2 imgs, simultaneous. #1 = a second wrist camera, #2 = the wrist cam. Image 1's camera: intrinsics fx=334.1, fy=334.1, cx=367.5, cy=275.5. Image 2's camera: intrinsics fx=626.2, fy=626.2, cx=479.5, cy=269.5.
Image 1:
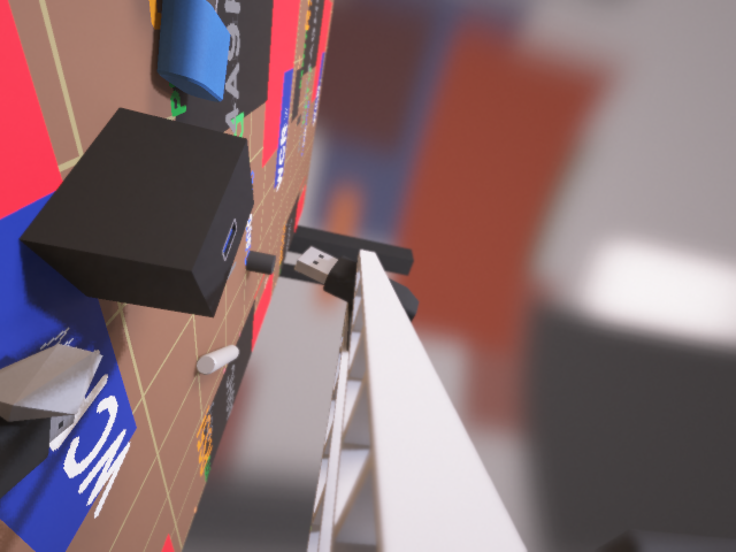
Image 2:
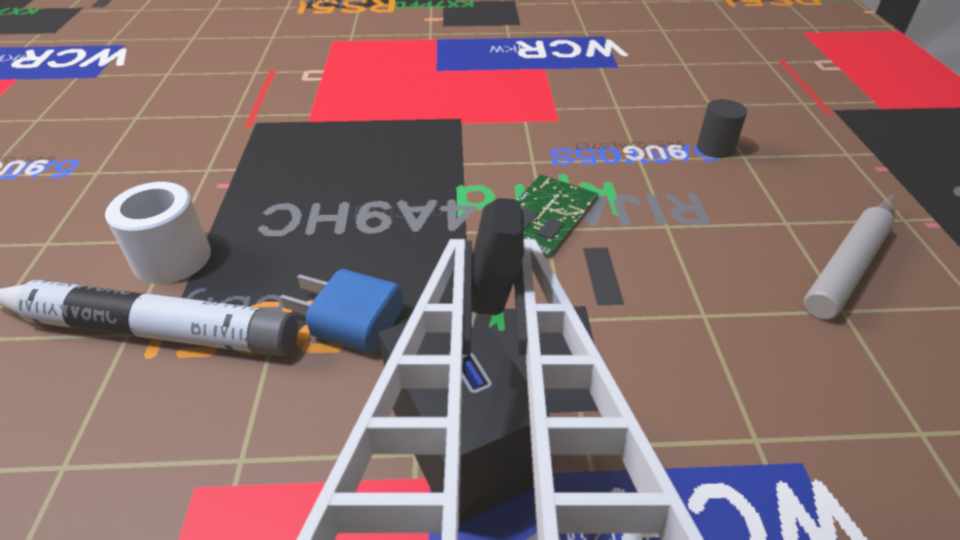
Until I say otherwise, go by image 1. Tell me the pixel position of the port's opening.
(229, 239)

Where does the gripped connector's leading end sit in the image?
(302, 257)

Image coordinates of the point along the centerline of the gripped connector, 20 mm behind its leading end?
(352, 281)

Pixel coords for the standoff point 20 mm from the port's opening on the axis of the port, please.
(288, 251)

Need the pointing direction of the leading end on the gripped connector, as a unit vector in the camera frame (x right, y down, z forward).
[-0.90, -0.44, 0.02]

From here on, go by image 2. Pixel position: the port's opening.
(471, 372)

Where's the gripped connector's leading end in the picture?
(480, 310)

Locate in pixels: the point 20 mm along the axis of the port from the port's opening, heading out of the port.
(471, 327)

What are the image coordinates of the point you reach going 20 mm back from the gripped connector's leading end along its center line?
(490, 273)

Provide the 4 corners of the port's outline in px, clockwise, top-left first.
(455, 360), (470, 354), (489, 384), (473, 390)

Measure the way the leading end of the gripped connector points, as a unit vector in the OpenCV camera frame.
[-0.13, 0.51, 0.85]

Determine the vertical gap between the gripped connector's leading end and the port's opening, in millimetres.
25.0

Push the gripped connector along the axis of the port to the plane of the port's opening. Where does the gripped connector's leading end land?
(480, 366)

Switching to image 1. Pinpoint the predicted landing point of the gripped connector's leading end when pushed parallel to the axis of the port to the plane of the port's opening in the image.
(231, 243)

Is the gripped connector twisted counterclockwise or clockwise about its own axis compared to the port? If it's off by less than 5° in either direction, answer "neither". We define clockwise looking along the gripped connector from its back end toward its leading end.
Clockwise

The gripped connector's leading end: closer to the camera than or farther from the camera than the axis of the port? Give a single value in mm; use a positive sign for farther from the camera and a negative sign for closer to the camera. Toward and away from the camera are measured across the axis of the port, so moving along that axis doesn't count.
3.1

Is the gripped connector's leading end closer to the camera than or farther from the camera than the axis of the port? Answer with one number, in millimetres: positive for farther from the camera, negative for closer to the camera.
3.1

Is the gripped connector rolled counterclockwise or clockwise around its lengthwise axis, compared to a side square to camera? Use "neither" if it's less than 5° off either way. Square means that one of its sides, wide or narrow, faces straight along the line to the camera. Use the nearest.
Counterclockwise

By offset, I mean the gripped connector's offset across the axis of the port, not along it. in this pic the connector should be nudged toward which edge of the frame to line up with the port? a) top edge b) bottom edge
a

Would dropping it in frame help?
No

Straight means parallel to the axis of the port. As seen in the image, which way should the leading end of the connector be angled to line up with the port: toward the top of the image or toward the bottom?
bottom

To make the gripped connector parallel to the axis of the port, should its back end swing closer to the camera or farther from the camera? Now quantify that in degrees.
10° farther

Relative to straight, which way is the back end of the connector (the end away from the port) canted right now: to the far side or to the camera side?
Camera side
